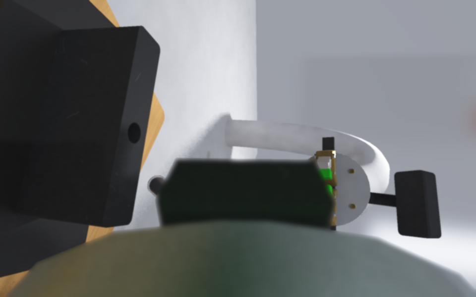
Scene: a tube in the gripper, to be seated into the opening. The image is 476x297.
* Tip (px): (155,183)
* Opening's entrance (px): (134,133)
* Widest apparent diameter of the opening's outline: 21 px
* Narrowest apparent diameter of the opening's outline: 13 px
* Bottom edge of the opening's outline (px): (133,143)
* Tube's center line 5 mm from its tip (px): (160,187)
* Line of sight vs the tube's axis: 39 deg
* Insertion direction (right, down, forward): [-0.97, -0.06, 0.23]
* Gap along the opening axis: 11.7 mm
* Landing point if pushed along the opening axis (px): (135,181)

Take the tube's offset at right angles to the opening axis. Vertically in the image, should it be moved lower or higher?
Higher

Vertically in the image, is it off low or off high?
Low

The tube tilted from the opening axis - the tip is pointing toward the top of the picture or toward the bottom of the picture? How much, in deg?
19 deg up

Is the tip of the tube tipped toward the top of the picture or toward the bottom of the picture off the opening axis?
Up

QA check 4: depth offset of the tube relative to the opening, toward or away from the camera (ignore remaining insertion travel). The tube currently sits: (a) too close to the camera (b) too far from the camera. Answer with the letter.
b

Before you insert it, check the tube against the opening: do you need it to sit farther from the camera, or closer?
Closer

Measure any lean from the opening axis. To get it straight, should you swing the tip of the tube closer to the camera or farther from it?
closer

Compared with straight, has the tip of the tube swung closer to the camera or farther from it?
farther
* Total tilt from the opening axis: 33 deg
